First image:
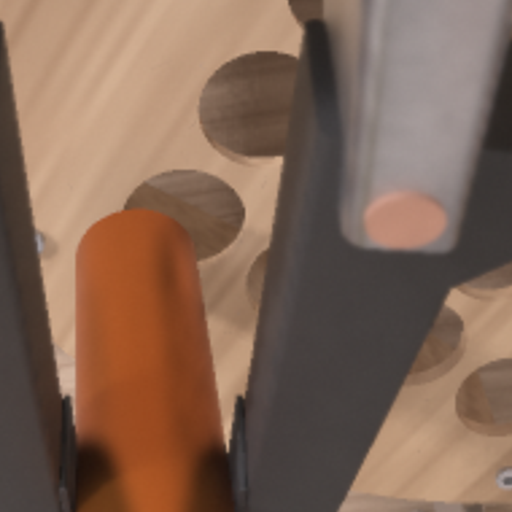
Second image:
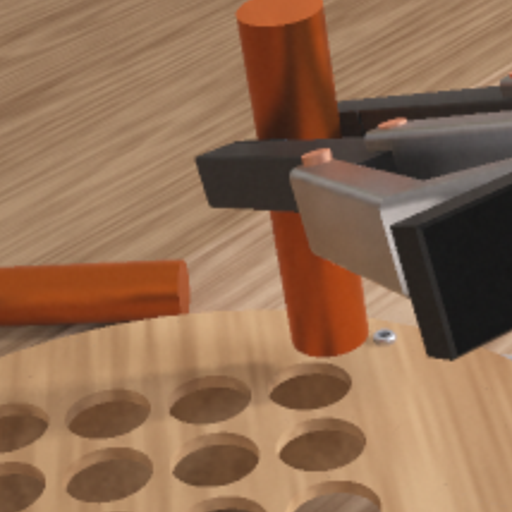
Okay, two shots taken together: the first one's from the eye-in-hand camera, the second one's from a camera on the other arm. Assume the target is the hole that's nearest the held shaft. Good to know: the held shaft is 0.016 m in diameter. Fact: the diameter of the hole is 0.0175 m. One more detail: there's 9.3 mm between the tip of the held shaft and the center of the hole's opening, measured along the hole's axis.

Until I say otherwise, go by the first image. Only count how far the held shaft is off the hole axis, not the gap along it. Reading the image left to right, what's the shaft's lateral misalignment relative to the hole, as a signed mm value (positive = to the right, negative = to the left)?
-7 mm
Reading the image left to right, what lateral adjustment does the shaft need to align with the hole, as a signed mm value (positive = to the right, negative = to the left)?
+7 mm
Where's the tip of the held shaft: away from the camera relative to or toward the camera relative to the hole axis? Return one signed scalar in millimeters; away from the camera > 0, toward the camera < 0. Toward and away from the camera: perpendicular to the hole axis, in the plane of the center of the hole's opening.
0
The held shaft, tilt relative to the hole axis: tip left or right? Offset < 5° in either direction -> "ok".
ok
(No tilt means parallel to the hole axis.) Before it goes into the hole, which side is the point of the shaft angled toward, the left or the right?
It's angled toward the left.
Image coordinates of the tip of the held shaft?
[135, 259]
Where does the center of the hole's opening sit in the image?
[184, 223]
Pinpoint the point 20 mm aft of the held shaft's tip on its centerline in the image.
[142, 350]
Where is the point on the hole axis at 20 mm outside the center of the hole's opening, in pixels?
[187, 304]
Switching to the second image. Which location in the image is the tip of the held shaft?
[330, 334]
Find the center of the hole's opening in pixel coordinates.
[309, 385]
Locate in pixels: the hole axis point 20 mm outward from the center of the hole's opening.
[300, 302]
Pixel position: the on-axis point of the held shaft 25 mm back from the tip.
[313, 230]
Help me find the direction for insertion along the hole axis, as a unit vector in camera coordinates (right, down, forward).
[0.08, 0.87, 0.49]
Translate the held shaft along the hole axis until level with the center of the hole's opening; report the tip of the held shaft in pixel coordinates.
[333, 372]
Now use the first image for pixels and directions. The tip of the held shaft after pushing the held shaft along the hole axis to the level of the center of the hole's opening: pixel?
[136, 224]
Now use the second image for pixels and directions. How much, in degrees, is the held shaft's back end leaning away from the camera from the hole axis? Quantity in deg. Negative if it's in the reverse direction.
-1.6
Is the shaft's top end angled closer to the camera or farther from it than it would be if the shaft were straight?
It's angled closer to the camera.
